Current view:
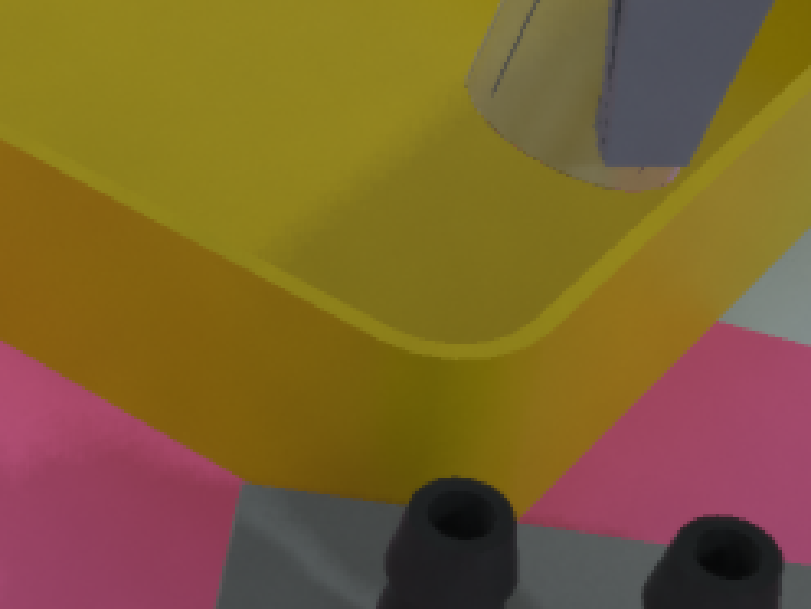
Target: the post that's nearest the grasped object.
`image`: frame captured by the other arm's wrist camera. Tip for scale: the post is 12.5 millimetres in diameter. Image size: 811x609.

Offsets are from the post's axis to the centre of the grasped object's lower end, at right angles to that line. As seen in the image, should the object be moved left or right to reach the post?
Left
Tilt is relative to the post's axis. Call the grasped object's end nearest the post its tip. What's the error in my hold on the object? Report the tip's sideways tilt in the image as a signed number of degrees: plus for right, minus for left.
-15°
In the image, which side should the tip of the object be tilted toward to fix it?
Right
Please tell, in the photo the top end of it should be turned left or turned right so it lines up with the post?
left
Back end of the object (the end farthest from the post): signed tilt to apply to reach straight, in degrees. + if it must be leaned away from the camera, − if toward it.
-10°
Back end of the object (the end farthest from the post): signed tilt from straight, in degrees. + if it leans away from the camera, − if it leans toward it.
10°
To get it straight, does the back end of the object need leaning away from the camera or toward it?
Toward the camera
